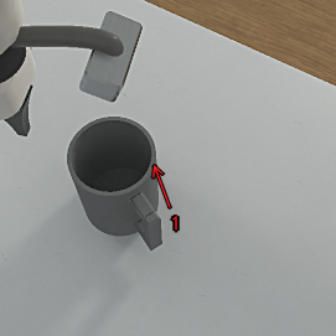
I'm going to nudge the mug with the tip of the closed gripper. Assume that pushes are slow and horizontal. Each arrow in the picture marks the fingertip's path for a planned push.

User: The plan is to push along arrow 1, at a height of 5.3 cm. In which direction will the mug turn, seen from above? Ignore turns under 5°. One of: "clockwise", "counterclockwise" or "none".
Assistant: counterclockwise
